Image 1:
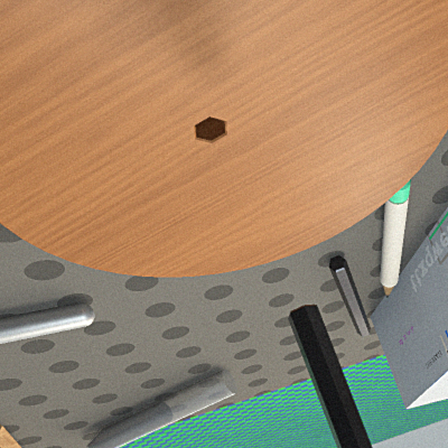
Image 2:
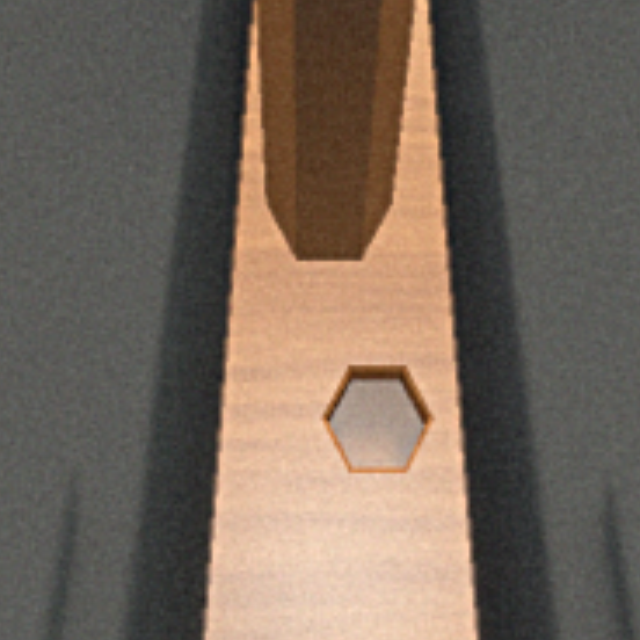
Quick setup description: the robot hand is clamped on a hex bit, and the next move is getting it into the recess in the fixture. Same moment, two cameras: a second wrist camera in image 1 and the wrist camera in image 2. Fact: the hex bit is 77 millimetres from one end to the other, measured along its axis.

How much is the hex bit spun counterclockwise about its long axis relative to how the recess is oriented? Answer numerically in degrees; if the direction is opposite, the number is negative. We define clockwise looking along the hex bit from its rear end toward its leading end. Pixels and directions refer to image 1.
0
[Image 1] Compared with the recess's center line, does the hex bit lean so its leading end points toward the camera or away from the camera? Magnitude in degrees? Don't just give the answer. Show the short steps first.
If it were straight, the hex bit would be seen about 66° from end-on
It's seen about 73° from end-on
Its rear end leans 73 - 66 = 7° away from the camera, so its leading end points toward the camera
=> Toward, 7 deg
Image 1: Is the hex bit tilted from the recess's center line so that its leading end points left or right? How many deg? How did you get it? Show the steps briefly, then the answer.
Leading end at (301, 310)
20 mm back along its center line: (335, 397)
If it were straight, that would be at (332, 395)
The difference has a component of 2.5 px right
At about 4.86 px/mm, that's 2.5 / 4.86 = 0.5 mm
Its rear end leans asin(0.5 / 20) = 1° that way, so its leading end points left
=> Left, 1 deg
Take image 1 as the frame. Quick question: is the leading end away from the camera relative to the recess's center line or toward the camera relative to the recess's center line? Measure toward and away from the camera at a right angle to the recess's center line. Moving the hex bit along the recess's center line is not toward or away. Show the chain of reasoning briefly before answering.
Leading end at (301, 310), recess at (210, 130)
Gap along the axis ≈ 44.4 mm
Pushed straight in, it lands at (241, 141)
Its miss has a component of 19.3 px away from the camera
Scale that way ≈ 3.13 px/mm
Offset = 19.3 / 3.13 = 6.2 mm
=> Away
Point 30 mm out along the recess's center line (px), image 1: (250, 246)
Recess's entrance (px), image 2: (377, 418)
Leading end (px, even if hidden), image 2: (328, 205)
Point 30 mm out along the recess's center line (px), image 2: (386, 380)
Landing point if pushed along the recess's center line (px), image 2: (331, 305)
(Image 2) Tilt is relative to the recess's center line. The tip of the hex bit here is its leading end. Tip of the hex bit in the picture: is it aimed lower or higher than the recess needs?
lower
